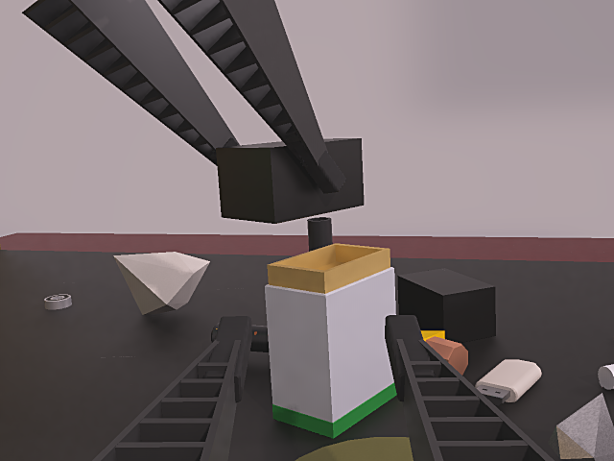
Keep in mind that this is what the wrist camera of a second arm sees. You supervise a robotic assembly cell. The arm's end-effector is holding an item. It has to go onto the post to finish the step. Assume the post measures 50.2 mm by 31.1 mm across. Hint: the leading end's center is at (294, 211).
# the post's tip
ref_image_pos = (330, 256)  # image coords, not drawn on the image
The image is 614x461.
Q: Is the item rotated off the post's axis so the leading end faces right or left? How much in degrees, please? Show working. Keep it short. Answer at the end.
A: Leading end at (294, 211)
20 mm back along its center line: (291, 166)
If it were straight, that would be at (291, 166)
The difference has a component of 0.0 px right
At about 2.29 px/mm, that's 0.0 / 2.29 = 0.0 mm
Its upper end leans asin(0.0 / 20) = 0° that way
Answer: 0°

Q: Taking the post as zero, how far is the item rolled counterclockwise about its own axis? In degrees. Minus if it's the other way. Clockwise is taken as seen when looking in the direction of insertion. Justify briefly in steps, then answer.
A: Across its leading end, its midline runs from (247, 220) to (335, 203)
Matched to the post, that would run from (252, 221) to (330, 202)
So it's rolled about 7° clockwise
Answer: -7

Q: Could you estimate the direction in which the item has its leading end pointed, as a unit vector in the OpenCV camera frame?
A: [0.06, 0.98, 0.17]

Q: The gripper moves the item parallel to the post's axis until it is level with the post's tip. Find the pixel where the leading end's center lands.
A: (297, 258)
